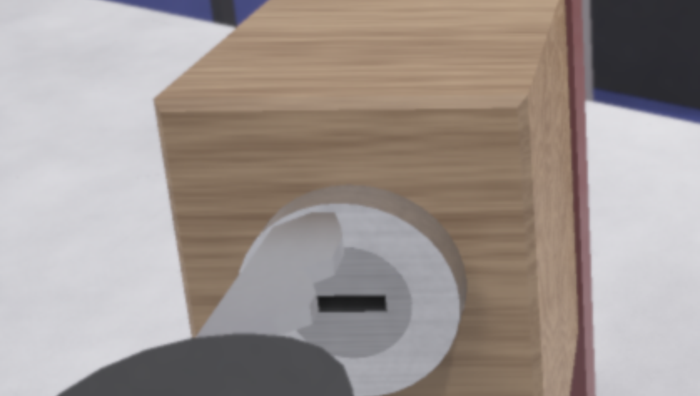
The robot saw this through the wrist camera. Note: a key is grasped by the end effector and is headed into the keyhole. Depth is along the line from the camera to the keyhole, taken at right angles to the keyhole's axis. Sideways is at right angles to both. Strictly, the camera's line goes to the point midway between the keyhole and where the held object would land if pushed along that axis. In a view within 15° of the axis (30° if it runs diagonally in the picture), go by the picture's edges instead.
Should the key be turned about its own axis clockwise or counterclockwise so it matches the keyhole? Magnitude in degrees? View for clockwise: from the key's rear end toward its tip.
0°
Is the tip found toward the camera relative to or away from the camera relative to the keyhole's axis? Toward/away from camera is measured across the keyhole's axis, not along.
Toward
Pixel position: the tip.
(323, 220)
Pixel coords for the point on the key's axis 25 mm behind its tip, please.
(234, 366)
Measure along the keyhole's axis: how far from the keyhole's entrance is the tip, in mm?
6.0 mm
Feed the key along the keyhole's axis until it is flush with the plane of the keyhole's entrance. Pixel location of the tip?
(339, 194)
